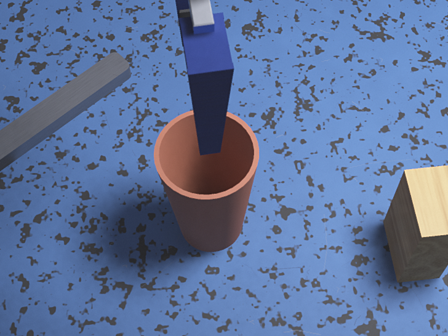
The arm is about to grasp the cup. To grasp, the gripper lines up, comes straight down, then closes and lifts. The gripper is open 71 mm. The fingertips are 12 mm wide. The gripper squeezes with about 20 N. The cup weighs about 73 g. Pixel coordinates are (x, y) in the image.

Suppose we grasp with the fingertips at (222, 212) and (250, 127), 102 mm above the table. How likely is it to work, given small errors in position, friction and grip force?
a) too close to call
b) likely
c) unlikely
a
